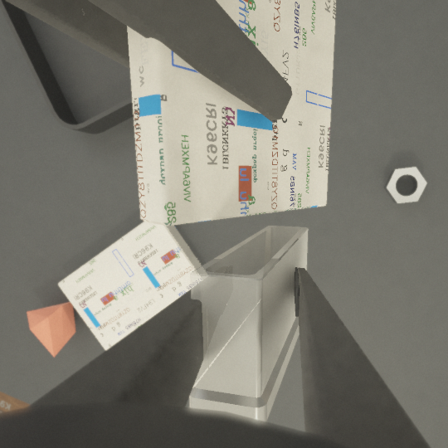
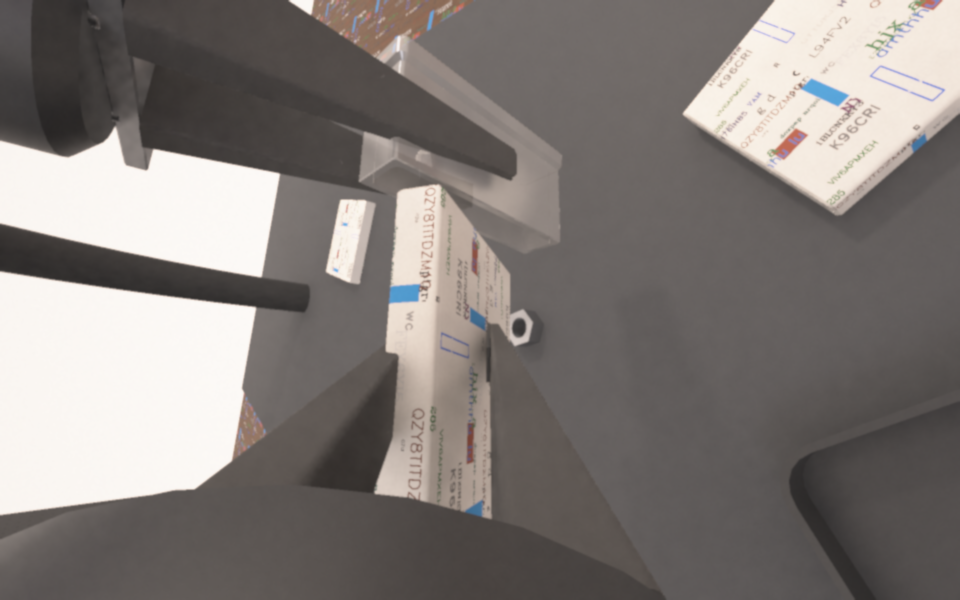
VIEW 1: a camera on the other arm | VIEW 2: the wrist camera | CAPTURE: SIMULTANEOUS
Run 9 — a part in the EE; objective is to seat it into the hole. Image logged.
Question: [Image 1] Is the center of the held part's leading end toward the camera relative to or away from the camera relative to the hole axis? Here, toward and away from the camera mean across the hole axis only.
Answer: Toward
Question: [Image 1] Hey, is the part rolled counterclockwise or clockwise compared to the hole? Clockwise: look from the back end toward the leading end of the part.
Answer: Clockwise
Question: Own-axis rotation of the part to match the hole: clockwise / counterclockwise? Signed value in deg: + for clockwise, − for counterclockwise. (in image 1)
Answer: -27
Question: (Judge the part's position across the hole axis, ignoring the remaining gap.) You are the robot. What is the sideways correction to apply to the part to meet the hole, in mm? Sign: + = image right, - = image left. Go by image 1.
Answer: +4.5 mm
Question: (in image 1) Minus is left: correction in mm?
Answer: 4.5 mm
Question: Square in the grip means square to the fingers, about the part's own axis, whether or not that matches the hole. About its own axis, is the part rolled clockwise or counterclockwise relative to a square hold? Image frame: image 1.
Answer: Counterclockwise
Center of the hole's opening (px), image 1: [265, 243]
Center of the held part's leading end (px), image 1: [252, 211]
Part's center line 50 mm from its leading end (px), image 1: [253, 45]
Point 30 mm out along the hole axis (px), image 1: [266, 155]
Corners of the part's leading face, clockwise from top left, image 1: [141, 221], [303, 203], [325, 205], [165, 226]
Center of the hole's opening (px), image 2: [474, 217]
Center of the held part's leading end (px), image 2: [466, 241]
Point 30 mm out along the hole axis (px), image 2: [472, 300]
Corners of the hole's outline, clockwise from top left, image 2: [369, 182], [396, 165], [552, 242], [525, 251]
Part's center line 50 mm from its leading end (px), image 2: [462, 397]
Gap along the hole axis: 11.8 mm
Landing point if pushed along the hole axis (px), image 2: [467, 208]
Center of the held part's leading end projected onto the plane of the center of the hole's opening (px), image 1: [252, 246]
